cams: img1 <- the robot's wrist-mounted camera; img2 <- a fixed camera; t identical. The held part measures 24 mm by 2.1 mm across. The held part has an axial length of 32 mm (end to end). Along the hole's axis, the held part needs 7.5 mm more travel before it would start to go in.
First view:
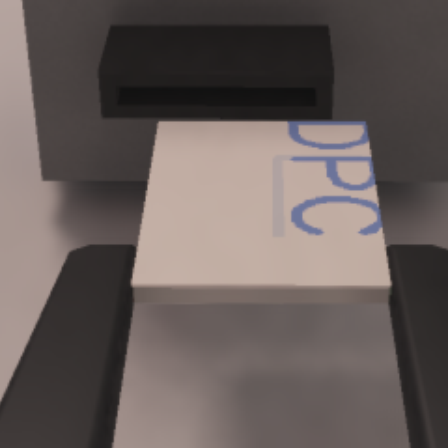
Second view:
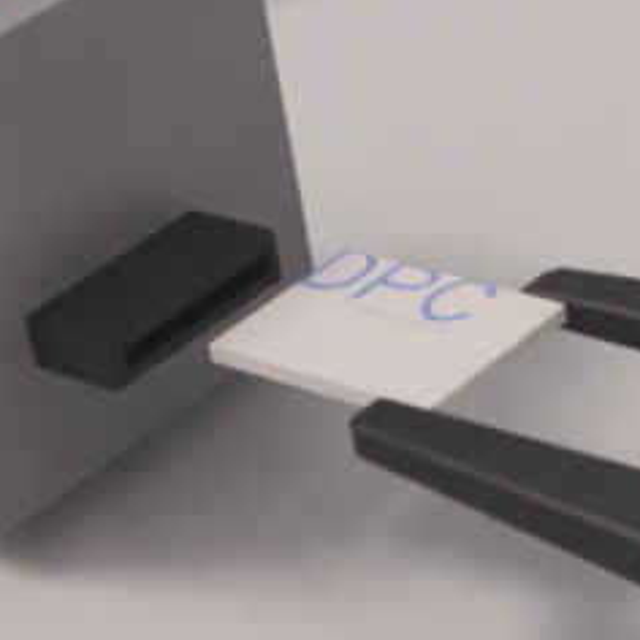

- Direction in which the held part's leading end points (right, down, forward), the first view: [0.00, -0.51, 0.86]
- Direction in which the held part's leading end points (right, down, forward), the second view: [-0.73, -0.20, 0.65]
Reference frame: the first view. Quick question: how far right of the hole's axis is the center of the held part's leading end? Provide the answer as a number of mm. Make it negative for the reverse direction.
+5.6
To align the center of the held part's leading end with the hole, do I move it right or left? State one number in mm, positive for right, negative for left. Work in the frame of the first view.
-5.6
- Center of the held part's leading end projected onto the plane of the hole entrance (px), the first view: [262, 98]
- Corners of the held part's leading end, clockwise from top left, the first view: [158, 120], [365, 120], [364, 136], [159, 135]
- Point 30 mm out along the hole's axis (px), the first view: [205, 235]
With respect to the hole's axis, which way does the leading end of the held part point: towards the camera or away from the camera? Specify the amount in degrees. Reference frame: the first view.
0°
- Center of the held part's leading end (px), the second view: [279, 303]
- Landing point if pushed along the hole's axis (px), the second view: [232, 290]
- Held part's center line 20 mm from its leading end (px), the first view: [261, 223]
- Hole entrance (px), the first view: [216, 96]
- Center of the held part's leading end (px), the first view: [262, 128]
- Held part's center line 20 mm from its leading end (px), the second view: [413, 340]
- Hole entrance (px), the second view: [199, 310]
